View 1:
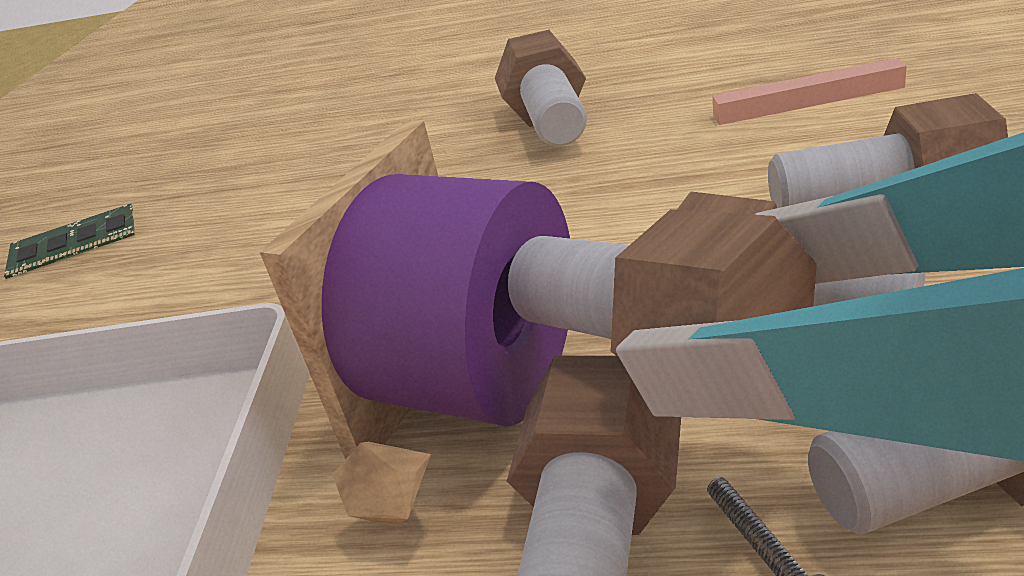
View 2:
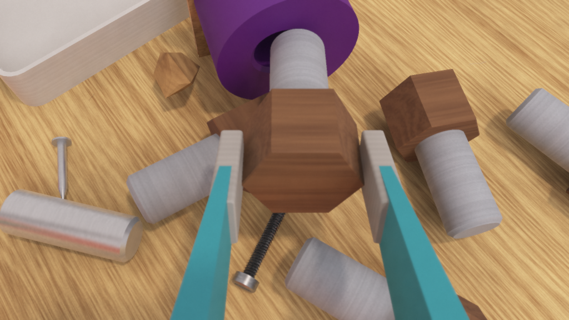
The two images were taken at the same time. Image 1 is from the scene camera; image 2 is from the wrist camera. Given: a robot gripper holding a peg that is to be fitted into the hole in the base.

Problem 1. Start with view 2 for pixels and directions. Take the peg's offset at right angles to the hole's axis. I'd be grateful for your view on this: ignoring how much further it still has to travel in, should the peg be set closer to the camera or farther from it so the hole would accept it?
farther
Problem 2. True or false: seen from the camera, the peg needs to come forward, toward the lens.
False
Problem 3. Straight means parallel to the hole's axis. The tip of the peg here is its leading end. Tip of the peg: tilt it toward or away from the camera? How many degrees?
Toward, 17°
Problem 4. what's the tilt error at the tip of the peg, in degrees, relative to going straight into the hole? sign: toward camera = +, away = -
-17°
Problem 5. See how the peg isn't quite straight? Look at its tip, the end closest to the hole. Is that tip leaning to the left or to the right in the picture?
Right
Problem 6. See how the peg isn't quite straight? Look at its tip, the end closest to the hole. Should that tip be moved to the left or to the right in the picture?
Left
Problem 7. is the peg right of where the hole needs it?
yes
